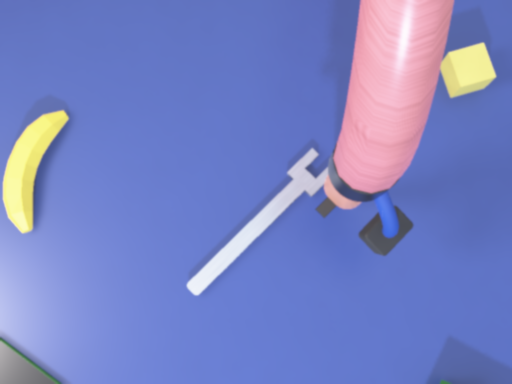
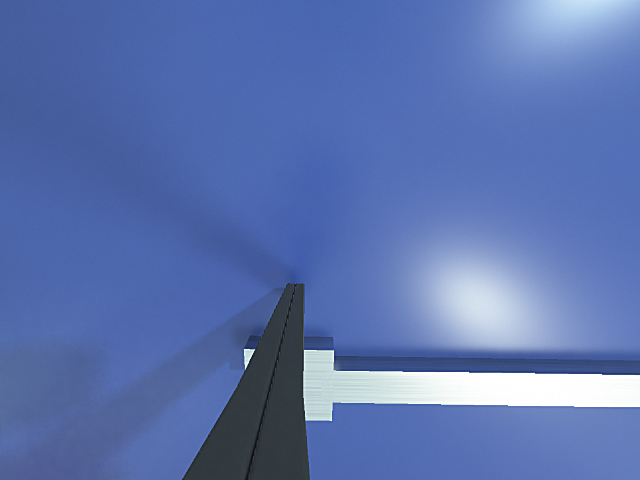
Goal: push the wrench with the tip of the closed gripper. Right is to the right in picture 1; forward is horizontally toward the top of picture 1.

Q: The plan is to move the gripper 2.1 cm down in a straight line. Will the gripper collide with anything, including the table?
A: Yes.
